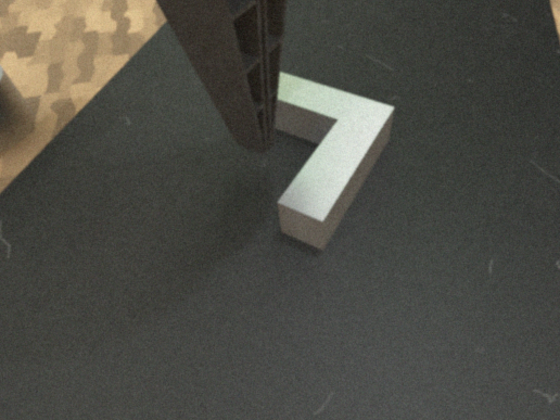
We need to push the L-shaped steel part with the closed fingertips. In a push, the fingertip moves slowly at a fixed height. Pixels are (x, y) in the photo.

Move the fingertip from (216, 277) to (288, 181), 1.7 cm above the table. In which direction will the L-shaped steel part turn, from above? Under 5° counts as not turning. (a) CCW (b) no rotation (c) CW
b
